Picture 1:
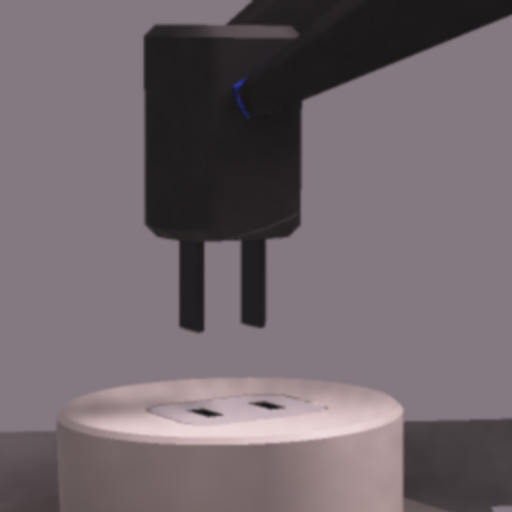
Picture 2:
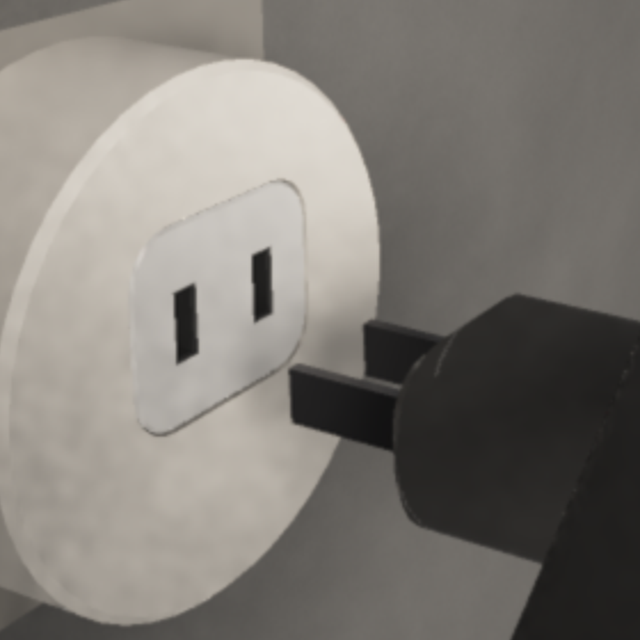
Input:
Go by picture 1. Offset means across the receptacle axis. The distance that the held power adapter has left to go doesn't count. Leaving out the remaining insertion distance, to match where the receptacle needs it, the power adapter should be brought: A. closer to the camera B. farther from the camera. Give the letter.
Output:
A
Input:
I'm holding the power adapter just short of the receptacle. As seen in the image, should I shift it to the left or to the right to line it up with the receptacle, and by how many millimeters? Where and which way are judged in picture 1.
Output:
To the right, 2.2 mm
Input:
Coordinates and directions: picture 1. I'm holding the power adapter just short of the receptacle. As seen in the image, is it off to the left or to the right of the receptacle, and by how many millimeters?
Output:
To the left, 2.2 mm
